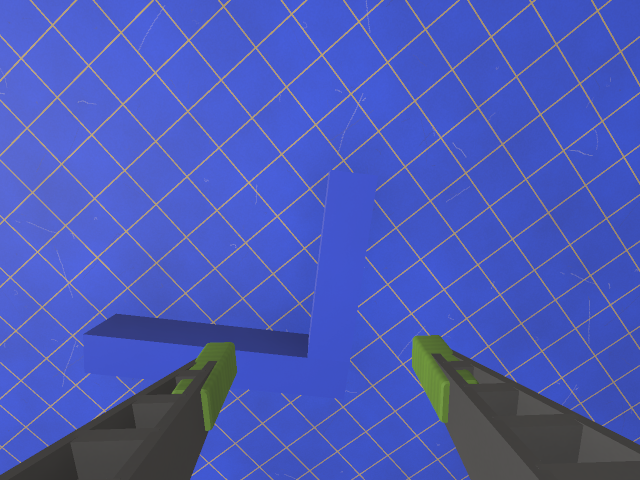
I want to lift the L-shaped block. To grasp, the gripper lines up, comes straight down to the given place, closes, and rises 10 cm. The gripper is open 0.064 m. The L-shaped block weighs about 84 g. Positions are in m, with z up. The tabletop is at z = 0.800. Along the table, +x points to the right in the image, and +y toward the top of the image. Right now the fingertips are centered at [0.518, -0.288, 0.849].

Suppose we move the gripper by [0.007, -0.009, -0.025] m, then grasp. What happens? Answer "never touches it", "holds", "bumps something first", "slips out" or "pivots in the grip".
never touches it
